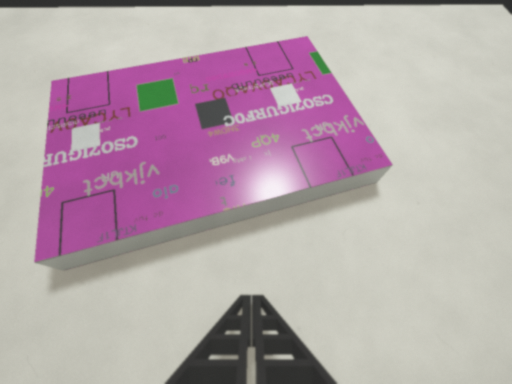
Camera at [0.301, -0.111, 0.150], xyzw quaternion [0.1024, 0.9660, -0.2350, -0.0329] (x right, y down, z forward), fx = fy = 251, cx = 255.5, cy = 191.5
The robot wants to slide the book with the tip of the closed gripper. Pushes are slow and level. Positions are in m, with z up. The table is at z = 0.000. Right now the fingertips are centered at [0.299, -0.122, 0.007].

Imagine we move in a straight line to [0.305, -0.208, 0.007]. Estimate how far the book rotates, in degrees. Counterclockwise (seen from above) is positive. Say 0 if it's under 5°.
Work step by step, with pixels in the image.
The push goes from [251, 298] to [216, 164].
In the image, it goes mostly up.
The center of mass is at [209, 130].
The push's line passes through the center of mass.
Pushing up, through the center of mass, slides it with almost no turn.
Answer: 0
